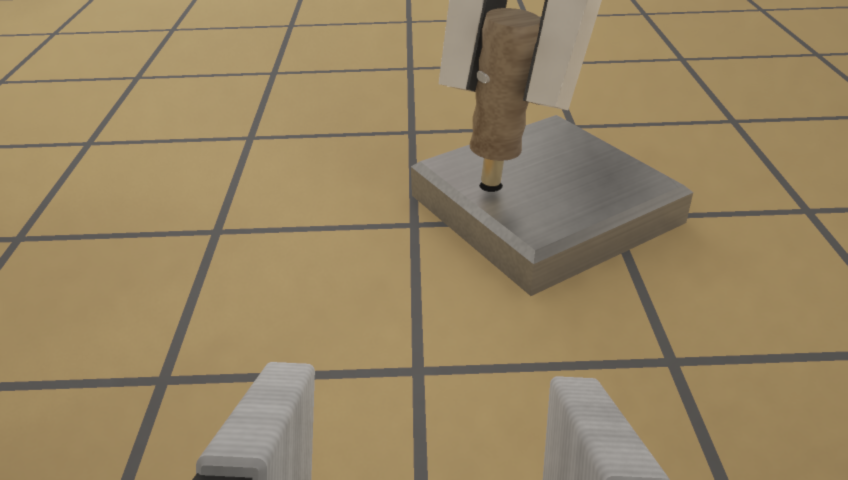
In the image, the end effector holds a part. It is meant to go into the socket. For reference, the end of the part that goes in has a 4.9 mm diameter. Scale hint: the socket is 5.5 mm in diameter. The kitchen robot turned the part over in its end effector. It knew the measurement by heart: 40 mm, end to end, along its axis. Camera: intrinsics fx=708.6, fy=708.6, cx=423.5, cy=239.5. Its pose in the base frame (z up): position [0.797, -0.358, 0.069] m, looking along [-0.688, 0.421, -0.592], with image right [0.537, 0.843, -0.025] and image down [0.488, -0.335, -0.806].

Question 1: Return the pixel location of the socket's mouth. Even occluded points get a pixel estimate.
(491, 185)
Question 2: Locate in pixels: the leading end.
(490, 180)
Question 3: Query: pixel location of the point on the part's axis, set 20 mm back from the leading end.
(501, 104)
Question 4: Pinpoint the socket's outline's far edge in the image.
(491, 179)
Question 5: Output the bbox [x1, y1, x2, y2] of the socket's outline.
[479, 179, 502, 191]
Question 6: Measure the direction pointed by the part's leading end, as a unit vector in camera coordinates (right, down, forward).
[-0.06, 0.80, 0.60]
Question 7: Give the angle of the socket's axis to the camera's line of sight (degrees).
58.1
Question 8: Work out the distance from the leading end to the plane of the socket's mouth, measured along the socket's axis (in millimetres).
2.3
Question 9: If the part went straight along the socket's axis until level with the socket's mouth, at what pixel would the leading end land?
(490, 189)
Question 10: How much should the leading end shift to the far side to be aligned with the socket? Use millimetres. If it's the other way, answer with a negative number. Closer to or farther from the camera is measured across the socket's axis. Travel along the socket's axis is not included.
+1.5
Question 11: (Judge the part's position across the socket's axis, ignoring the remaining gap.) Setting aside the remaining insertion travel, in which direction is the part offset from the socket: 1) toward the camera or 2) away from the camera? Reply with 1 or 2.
1
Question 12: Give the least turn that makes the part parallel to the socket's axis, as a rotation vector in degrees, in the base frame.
[4, -3, 0]
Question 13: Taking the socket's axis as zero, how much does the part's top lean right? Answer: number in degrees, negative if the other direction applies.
+5.0
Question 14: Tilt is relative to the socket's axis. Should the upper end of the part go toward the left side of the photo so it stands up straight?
Yes
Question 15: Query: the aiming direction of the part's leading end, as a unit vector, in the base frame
[-0.05, -0.07, -1.00]
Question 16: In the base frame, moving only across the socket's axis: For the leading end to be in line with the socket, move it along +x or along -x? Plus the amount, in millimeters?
1.1 mm -x
